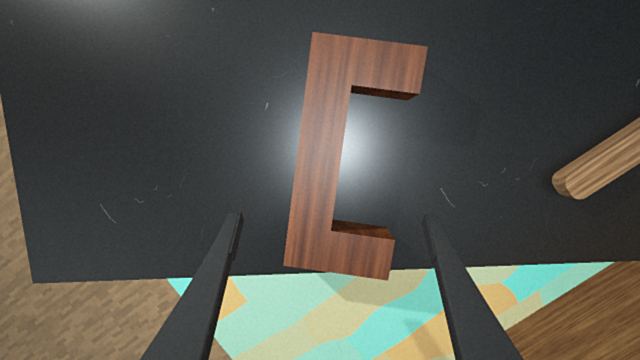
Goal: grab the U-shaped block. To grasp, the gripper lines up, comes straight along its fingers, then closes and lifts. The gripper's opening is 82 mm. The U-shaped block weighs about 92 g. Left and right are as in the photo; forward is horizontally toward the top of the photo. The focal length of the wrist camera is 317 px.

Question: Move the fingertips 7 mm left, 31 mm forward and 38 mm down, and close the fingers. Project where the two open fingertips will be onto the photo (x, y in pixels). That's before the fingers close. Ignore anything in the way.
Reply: [248, 146] and [394, 146]

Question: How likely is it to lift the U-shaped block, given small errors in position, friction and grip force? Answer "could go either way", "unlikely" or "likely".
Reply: could go either way
